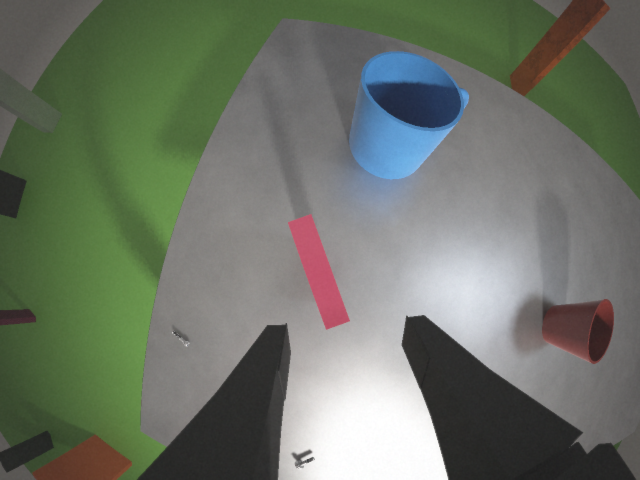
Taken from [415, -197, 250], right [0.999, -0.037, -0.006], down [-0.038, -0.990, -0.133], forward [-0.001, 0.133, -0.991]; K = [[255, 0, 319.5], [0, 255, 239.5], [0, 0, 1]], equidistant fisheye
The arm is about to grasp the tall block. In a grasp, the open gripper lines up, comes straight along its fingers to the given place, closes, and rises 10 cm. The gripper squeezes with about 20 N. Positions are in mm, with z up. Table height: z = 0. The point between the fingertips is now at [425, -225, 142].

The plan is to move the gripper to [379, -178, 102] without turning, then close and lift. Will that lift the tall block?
No.

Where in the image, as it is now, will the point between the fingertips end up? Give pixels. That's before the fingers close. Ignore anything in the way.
[259, 242]

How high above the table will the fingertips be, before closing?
102 mm

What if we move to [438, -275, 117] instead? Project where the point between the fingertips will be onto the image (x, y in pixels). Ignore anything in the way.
[367, 406]

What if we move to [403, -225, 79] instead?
[305, 316]

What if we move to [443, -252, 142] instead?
[387, 388]

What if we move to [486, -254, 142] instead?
[468, 375]
